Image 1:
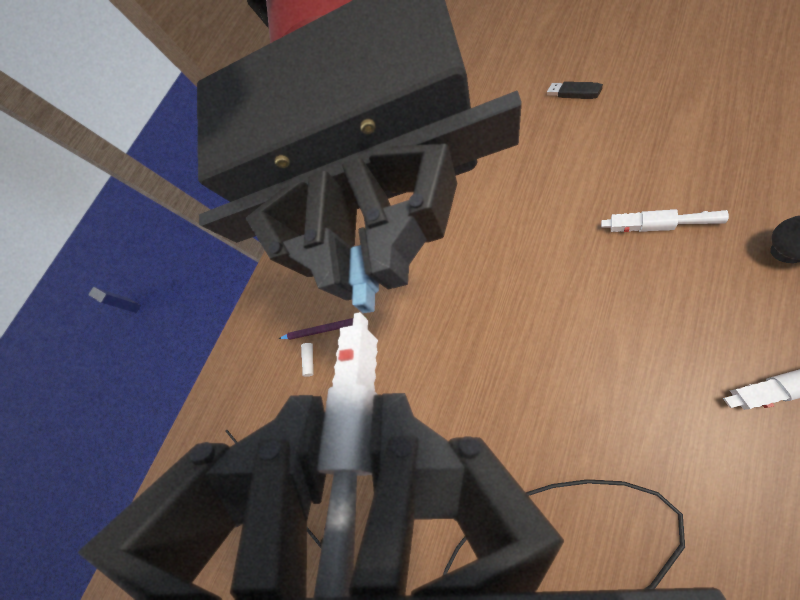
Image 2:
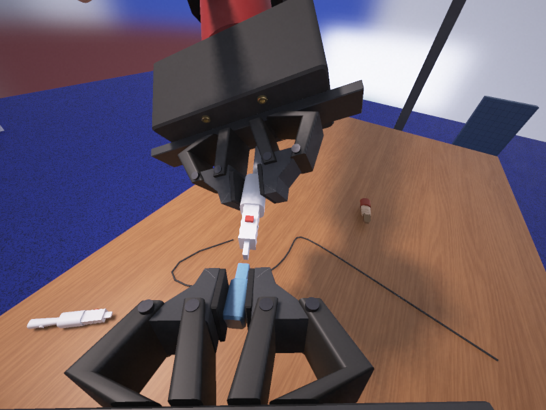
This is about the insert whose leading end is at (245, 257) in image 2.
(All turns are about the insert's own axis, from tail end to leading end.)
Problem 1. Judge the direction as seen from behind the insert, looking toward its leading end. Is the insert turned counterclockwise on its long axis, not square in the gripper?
Yes

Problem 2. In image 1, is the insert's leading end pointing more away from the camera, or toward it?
Away
